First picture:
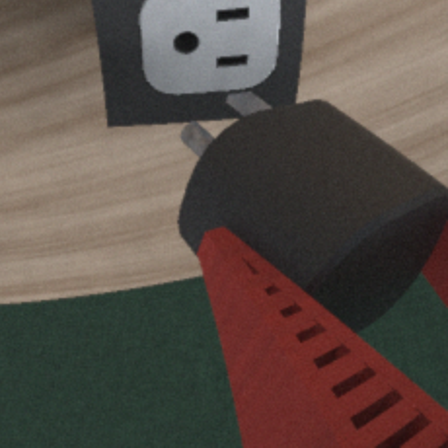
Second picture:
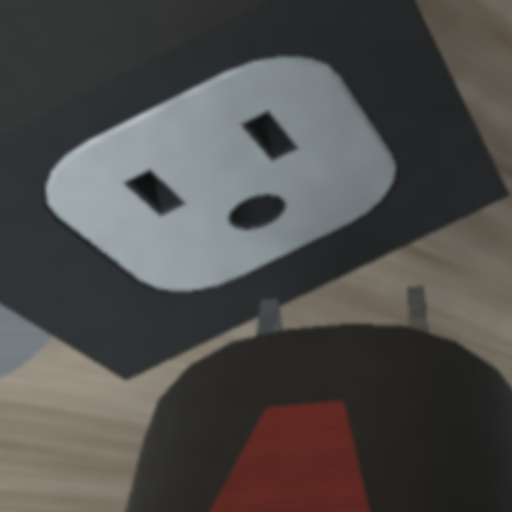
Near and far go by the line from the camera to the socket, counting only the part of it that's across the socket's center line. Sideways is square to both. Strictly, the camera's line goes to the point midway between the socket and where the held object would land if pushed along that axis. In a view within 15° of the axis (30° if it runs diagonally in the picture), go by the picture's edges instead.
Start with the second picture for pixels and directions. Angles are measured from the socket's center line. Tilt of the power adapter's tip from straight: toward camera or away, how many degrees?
Away, 28°
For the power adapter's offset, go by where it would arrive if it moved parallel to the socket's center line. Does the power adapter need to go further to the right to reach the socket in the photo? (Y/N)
N
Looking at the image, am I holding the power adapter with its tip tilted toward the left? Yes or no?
No
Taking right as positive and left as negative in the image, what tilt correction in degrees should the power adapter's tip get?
-14°
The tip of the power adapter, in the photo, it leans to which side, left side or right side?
right
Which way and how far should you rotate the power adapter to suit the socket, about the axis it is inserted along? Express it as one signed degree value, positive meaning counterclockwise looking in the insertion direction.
+17°
